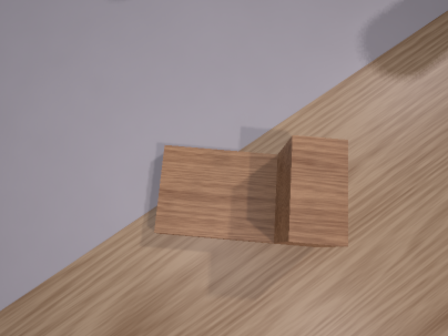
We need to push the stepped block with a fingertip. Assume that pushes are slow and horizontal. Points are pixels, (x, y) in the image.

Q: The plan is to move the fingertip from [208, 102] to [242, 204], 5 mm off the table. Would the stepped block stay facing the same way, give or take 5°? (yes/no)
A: no
